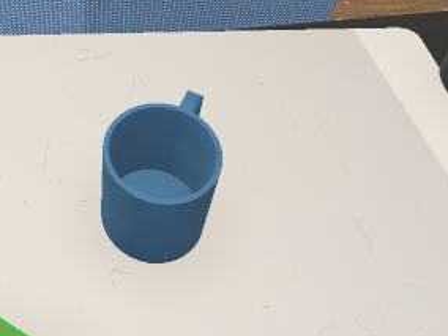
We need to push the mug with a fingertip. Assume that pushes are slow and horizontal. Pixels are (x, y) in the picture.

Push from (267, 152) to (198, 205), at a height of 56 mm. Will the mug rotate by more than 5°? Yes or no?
Yes
